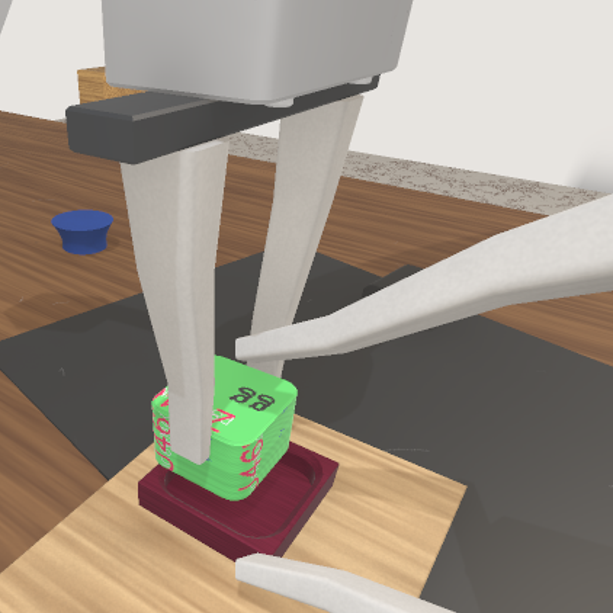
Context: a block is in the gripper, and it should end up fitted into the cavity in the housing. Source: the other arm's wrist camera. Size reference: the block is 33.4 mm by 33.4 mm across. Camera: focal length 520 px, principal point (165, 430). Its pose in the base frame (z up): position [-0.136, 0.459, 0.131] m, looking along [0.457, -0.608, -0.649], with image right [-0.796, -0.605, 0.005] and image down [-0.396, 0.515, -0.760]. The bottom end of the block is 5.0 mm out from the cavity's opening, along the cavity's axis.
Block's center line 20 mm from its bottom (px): (224, 402)
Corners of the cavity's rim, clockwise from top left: (152, 480), (221, 416), (325, 463), (265, 543)
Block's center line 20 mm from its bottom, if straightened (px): (227, 401)
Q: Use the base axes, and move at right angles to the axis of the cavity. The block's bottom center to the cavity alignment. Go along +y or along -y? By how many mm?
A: -y, 0.5 mm
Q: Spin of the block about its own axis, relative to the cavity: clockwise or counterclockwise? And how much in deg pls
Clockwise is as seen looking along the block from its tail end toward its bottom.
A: Clockwise, 0.4°
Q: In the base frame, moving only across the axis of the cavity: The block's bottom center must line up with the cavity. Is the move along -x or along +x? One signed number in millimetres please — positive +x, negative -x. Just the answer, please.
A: -7.2
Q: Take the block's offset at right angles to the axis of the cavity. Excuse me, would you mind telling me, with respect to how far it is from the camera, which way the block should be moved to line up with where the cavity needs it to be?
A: Nearer the camera
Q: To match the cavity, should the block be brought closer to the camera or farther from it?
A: Closer
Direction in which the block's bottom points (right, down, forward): [0.04, 0.75, 0.66]
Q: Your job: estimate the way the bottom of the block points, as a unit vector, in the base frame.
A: [-0.02, -0.04, -1.00]
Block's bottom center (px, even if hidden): (222, 451)
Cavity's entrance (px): (240, 471)
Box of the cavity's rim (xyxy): [152, 416, 325, 543]
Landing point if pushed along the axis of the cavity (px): (220, 463)
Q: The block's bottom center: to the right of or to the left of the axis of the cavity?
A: Left
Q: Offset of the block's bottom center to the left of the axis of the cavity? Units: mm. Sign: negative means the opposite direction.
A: 6.6
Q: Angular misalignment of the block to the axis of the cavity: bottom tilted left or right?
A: Right
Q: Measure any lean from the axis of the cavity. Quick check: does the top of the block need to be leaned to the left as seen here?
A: No.
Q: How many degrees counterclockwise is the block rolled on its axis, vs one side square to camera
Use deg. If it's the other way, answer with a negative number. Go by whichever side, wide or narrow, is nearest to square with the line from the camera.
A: -31.0
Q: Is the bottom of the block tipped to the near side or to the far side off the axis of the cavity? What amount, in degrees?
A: Far side, 1.3°
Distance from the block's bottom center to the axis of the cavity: 7.2 mm
